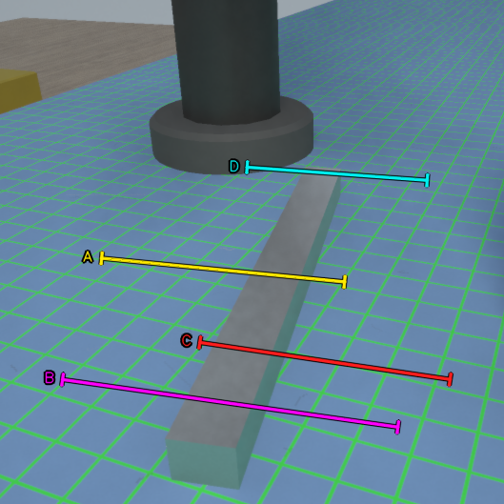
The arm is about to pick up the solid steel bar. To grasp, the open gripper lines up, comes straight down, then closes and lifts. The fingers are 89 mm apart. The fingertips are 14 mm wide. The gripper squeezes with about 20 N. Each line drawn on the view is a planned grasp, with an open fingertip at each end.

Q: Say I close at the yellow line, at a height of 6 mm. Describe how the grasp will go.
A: It's held firmly, and lifts cleanly.
